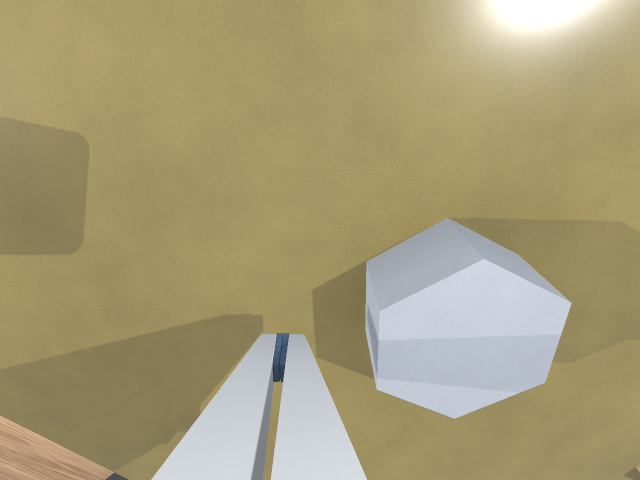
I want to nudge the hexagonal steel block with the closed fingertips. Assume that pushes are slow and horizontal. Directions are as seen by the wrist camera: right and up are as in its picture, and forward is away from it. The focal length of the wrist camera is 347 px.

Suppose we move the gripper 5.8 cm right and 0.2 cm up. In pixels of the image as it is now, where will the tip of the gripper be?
(448, 335)

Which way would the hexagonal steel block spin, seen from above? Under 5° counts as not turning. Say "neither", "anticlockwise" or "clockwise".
neither
